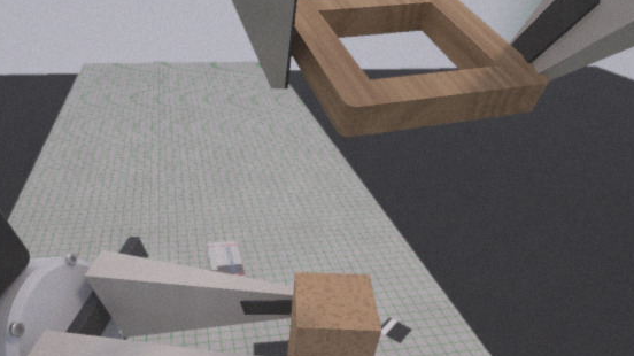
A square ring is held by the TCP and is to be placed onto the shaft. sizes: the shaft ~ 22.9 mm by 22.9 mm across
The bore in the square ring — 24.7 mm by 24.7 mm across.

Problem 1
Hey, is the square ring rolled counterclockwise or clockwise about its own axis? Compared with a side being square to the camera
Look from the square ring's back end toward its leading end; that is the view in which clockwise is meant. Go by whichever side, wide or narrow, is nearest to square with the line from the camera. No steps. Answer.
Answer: counterclockwise
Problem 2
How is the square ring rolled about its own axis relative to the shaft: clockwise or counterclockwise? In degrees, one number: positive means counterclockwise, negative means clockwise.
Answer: 18
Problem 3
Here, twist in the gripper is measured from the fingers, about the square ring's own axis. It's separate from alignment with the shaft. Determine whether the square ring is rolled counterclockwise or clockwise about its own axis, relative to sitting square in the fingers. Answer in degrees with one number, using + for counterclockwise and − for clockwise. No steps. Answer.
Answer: 18
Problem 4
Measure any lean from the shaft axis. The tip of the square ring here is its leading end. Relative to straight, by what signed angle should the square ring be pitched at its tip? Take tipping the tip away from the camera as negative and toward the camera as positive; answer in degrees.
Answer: +11°
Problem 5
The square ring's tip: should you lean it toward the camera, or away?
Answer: toward
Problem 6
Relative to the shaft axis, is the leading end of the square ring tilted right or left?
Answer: left
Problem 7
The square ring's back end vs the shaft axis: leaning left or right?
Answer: right
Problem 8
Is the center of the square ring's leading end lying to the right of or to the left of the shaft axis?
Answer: right
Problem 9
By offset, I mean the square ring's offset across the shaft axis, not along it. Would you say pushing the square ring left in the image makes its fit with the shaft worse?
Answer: No
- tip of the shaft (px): (335, 299)
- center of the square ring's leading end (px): (394, 66)
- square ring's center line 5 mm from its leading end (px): (402, 40)
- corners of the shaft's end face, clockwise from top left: (295, 271), (369, 274), (381, 330), (296, 327)
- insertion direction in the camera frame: [-0.02, 0.75, 0.66]
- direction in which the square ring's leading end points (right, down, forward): [-0.05, 0.59, 0.80]
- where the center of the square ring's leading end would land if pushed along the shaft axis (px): (347, 301)
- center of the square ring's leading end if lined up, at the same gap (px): (377, 64)
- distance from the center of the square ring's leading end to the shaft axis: 3.3 mm
